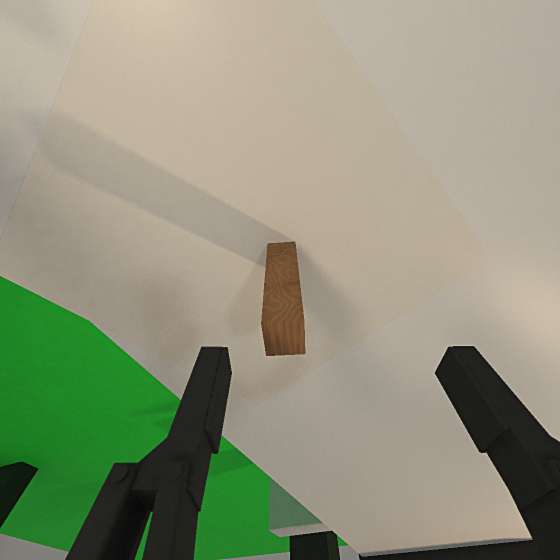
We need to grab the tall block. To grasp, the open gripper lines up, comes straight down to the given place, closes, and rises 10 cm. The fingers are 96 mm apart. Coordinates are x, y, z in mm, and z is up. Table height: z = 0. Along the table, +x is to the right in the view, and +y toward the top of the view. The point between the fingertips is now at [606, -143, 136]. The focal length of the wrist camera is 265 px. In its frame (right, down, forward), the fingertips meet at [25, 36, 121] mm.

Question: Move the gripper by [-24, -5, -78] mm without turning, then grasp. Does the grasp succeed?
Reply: Yes
